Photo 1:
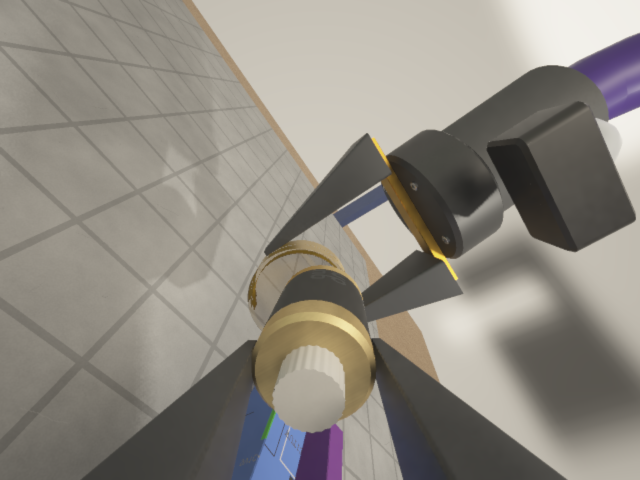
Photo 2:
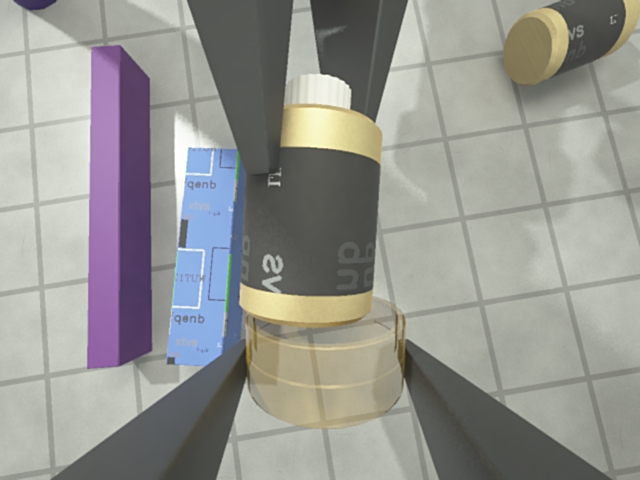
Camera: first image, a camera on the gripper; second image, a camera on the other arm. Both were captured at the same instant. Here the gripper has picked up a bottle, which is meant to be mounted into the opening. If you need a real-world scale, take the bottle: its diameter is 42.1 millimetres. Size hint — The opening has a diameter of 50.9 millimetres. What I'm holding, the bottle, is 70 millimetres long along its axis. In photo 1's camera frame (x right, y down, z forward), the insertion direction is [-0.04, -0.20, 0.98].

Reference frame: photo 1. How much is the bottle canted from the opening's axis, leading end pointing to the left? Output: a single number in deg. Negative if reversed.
-6
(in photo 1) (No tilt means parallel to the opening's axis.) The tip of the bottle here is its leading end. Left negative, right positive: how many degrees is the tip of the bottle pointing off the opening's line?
6°
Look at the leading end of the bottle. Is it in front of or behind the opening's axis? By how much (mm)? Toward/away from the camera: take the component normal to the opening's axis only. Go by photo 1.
0.2 mm behind
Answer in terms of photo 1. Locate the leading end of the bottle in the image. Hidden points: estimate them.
(321, 302)
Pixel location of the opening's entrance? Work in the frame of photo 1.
(300, 299)
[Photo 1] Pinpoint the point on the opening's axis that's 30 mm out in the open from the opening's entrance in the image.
(298, 327)
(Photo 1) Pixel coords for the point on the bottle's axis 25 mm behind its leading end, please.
(318, 326)
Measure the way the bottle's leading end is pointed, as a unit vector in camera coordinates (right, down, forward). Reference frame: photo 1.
[0.06, -0.19, 0.98]
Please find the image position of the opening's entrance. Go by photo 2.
(325, 311)
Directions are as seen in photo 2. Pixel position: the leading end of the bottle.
(306, 308)
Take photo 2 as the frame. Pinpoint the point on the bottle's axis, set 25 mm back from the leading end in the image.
(310, 231)
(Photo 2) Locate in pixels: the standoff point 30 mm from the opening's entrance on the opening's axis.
(325, 228)
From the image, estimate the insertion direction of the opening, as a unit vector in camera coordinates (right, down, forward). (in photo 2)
[0.00, 0.99, 0.11]
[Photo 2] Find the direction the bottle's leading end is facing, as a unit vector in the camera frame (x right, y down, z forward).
[-0.06, 1.00, 0.03]
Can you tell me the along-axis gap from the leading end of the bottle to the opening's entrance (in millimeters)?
4.6
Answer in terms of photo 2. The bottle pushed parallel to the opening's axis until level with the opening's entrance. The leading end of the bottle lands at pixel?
(306, 321)
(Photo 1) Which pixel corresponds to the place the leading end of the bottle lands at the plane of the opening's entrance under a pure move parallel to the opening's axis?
(321, 299)
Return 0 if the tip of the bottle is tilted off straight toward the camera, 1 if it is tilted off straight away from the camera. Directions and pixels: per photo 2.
0
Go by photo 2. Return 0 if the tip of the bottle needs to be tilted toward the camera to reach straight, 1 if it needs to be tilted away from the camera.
1
